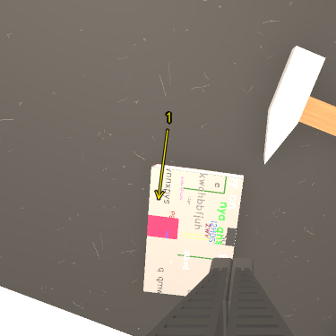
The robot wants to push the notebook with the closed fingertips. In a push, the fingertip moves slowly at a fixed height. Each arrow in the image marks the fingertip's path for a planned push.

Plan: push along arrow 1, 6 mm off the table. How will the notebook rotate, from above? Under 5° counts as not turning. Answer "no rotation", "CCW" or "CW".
CCW
